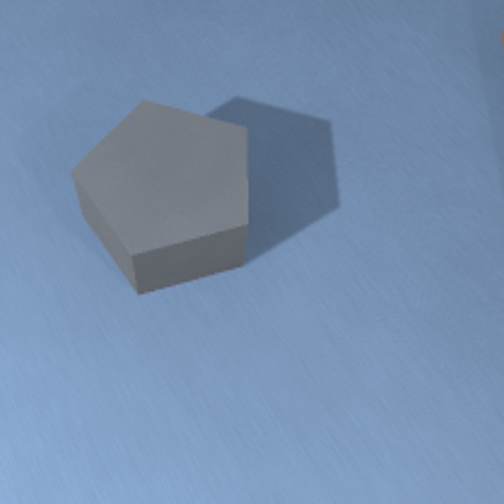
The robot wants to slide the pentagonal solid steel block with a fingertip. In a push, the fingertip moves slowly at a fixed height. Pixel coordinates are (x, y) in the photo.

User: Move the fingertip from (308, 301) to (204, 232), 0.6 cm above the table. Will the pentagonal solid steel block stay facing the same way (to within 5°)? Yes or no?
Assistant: Yes
